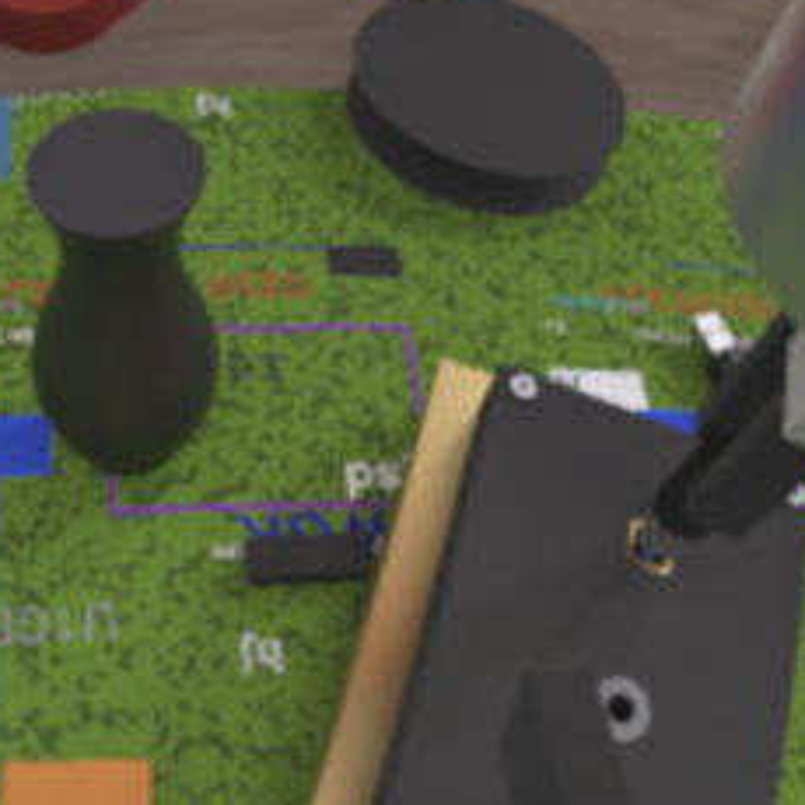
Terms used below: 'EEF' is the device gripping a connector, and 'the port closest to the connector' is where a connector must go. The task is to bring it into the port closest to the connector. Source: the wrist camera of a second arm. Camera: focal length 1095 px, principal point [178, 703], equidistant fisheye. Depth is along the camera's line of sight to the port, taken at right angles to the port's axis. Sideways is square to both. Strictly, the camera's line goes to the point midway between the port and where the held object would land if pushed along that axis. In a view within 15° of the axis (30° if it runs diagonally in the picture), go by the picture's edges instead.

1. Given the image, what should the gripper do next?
It's lined up and straight, so guide it straight in.
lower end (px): [656, 538]
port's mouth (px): [651, 545]
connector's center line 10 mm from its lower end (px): [677, 517]
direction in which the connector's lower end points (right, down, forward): [-0.02, 0.27, 0.96]
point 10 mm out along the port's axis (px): [671, 524]
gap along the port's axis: 3 mm
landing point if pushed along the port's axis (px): [650, 544]
